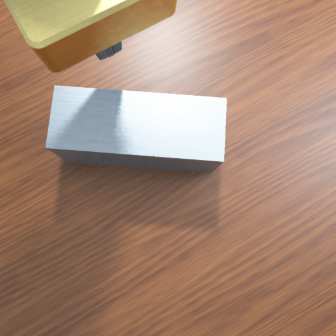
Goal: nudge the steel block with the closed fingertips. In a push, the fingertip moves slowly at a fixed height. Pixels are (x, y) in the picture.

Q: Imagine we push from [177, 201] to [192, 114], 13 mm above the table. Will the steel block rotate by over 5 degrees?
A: Yes.
